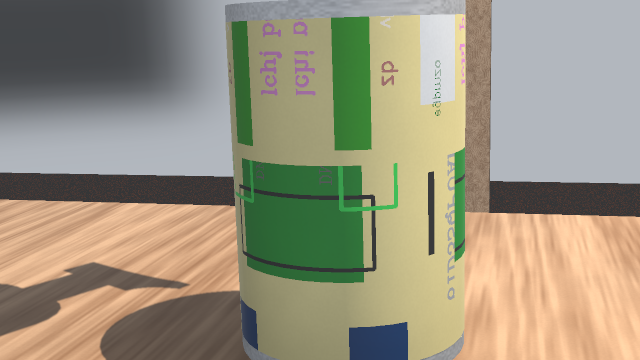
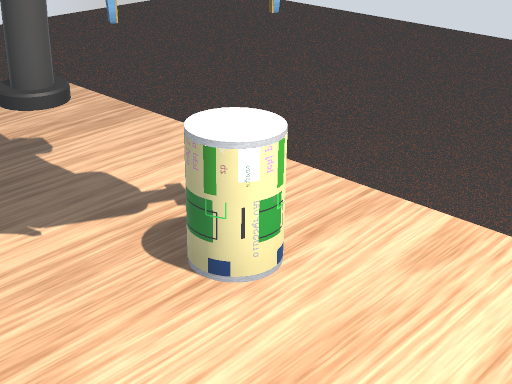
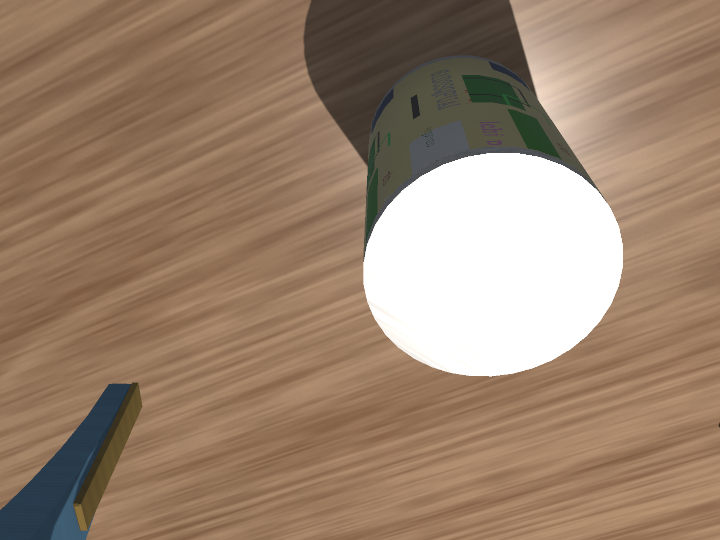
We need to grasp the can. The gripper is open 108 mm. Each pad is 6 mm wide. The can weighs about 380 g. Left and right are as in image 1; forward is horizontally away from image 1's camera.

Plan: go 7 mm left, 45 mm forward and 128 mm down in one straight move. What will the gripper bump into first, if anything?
Nothing
